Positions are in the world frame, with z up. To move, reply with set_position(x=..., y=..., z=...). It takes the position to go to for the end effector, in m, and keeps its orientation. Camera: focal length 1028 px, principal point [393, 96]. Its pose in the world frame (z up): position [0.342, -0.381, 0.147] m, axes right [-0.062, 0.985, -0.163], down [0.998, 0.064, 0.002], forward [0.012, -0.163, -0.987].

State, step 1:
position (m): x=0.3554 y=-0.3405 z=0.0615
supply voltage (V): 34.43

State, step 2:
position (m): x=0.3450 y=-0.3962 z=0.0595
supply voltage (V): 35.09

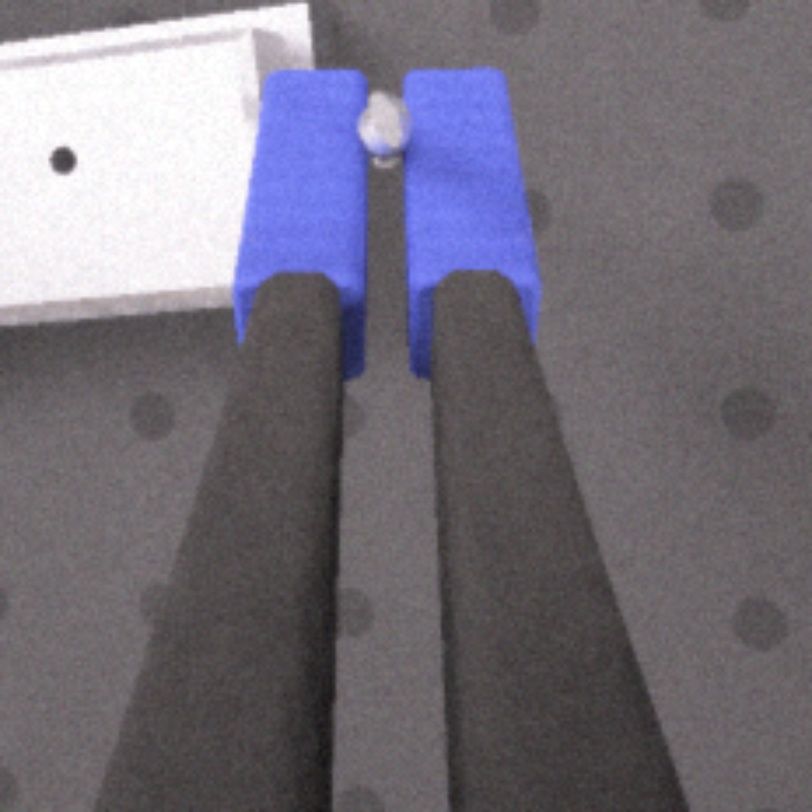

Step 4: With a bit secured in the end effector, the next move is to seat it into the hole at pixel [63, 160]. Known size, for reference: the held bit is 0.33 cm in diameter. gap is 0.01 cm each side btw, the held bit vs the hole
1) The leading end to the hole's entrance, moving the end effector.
set_position(x=0.3489, y=-0.4363, z=0.0580)
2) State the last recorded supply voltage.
35.09 V
